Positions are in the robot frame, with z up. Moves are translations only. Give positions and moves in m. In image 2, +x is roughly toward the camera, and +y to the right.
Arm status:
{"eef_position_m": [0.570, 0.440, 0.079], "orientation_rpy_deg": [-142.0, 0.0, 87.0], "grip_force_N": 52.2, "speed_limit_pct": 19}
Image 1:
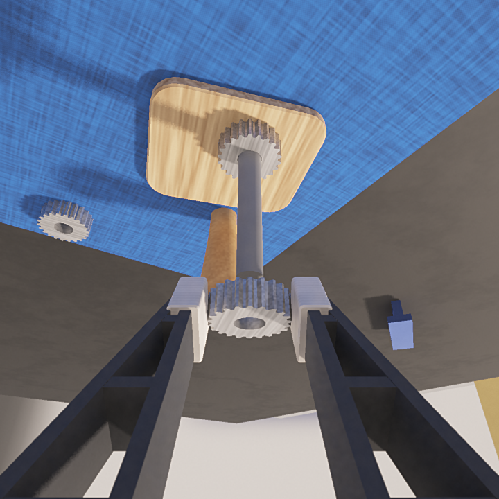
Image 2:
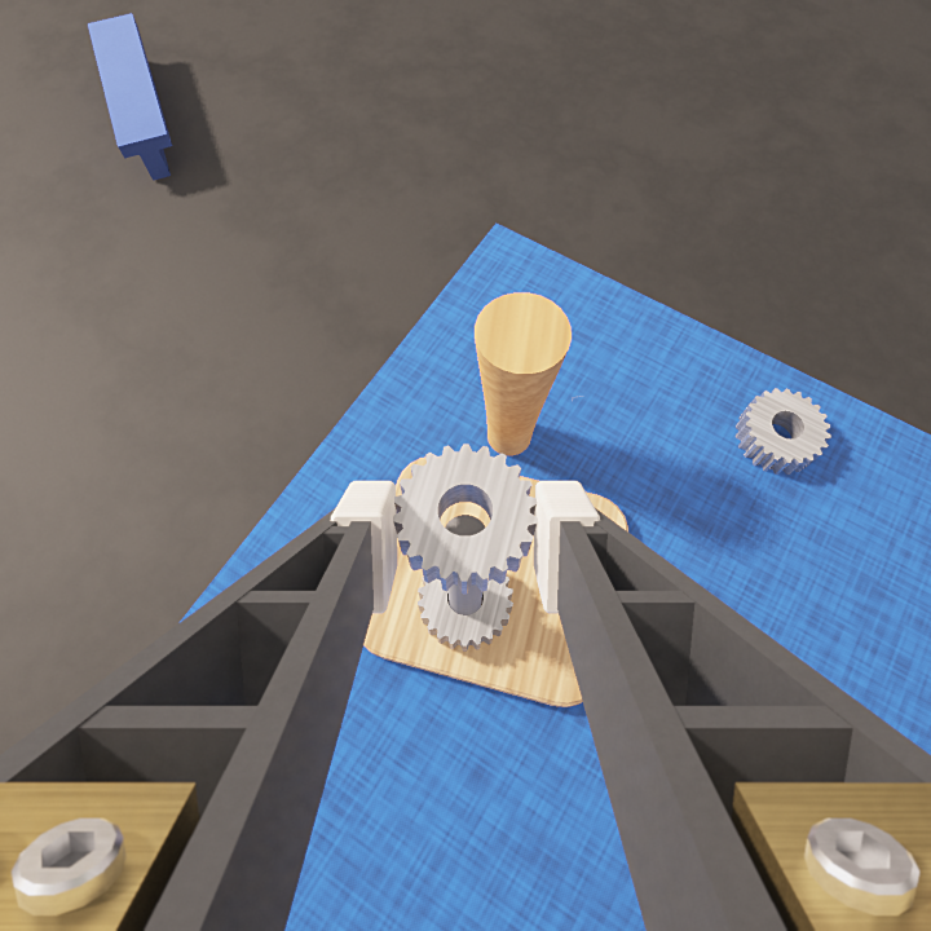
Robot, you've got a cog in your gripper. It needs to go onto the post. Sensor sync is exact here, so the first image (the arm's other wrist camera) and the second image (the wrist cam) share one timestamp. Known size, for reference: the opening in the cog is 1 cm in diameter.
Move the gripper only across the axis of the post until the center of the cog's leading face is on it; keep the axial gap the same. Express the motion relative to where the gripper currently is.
[0.000, 0.000, 0.000]
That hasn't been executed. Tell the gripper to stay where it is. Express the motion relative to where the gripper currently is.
[0.000, 0.000, 0.000]
